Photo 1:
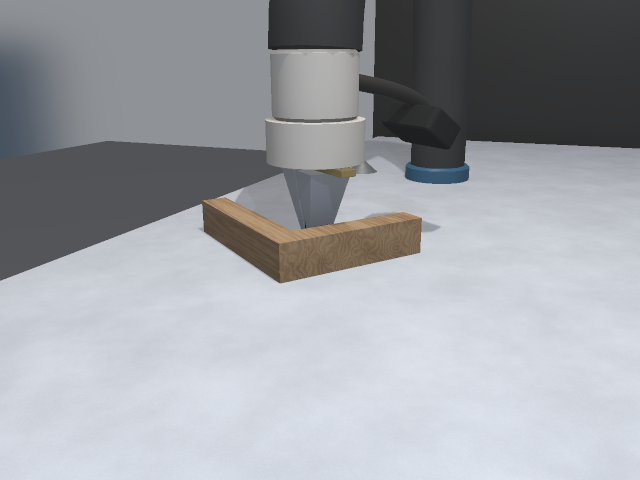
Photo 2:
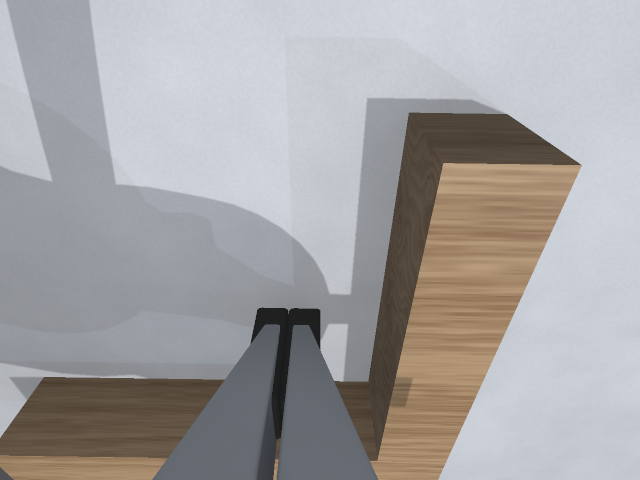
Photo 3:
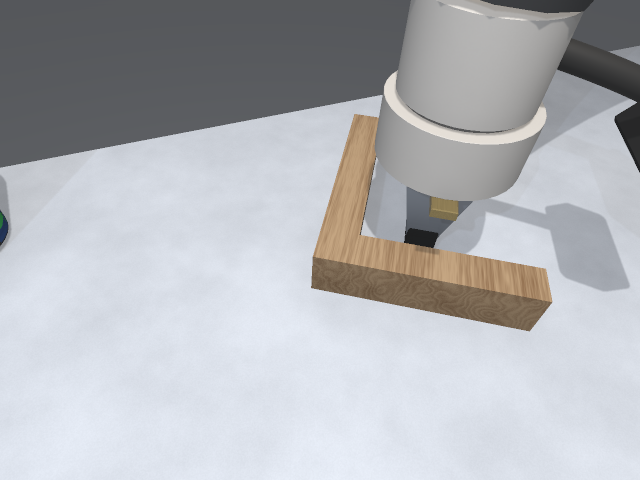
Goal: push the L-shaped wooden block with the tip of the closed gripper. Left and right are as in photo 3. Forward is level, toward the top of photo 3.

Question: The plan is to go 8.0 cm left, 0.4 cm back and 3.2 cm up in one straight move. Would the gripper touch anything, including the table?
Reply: Yes
